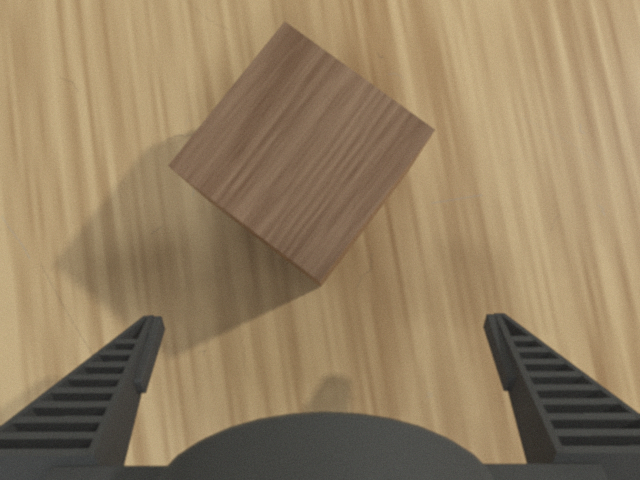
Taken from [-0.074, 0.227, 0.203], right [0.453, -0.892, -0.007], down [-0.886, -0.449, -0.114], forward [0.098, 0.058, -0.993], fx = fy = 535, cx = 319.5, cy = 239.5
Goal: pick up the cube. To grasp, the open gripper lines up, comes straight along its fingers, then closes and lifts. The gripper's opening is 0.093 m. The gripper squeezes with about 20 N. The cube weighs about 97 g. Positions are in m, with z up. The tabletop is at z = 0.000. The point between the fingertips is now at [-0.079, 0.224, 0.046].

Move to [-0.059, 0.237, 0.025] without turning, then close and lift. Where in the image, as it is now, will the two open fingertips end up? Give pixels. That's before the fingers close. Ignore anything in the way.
[179, 246] and [457, 244]

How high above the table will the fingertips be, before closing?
0.025 m

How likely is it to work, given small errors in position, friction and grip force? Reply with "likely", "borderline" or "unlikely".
unlikely

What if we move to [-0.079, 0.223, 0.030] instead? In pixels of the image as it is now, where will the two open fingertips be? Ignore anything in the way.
[180, 321] and [471, 319]
